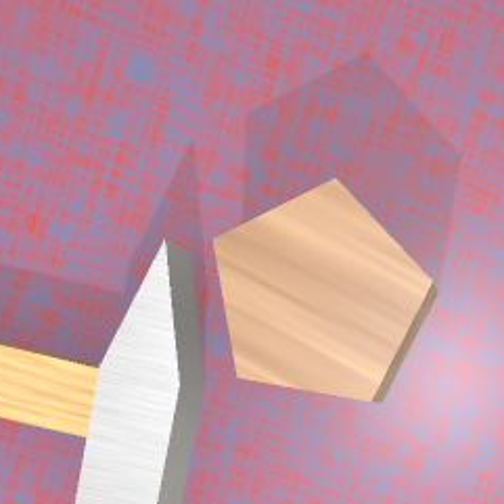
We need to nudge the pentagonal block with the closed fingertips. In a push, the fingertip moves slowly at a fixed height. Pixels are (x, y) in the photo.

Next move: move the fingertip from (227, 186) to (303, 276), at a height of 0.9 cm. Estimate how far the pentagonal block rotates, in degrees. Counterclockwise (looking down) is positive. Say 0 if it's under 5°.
0
